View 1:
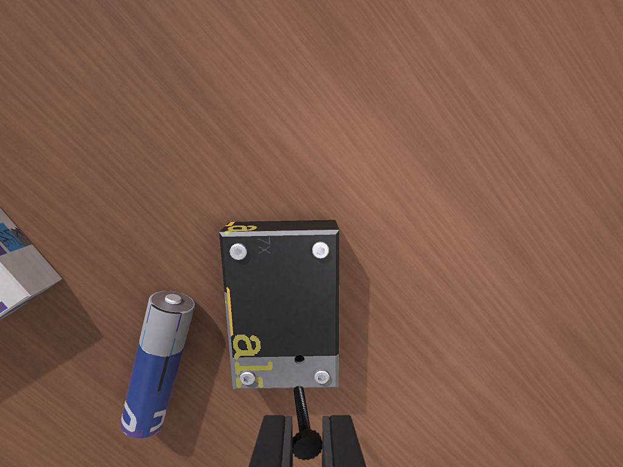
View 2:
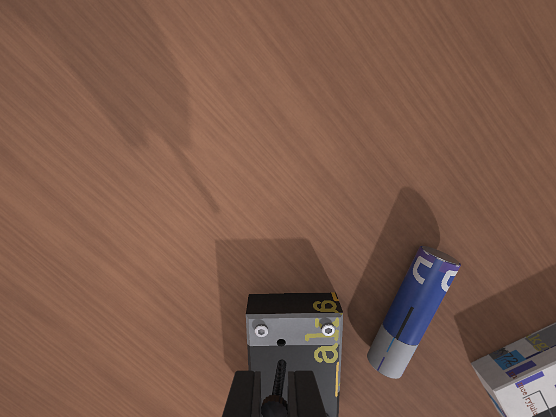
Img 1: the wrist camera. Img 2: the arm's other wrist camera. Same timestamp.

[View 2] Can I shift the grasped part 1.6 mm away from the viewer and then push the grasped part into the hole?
Not yet. Tilt the grasped part's back end 8° to the right and 4° away from the viewer, pivoting on its leading end. Then make that move, and push it straight in.
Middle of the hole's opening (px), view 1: (299, 359)
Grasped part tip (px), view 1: (298, 389)
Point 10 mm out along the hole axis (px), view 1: (298, 380)
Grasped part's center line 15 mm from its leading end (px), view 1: (305, 433)
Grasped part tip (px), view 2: (282, 363)
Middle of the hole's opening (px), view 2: (281, 342)
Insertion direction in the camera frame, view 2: [0.00, -0.27, 0.96]
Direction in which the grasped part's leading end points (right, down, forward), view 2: [0.13, -0.21, 0.97]
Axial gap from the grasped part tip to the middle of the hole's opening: 11.9 mm
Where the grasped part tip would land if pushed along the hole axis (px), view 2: (281, 338)
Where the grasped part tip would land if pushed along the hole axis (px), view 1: (299, 364)
